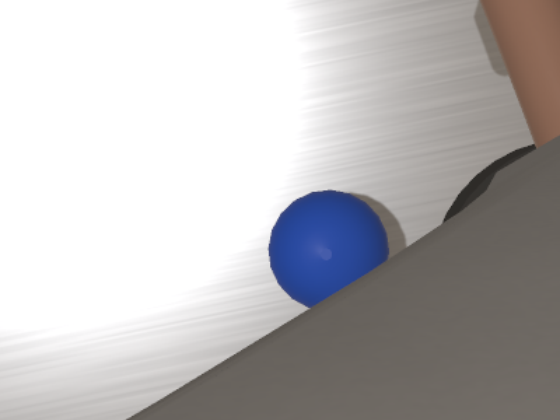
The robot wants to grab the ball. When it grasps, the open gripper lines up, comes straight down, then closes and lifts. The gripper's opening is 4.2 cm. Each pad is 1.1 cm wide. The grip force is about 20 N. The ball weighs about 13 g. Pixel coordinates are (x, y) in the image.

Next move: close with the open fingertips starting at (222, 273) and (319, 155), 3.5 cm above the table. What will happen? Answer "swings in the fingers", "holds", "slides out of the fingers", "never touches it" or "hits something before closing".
never touches it
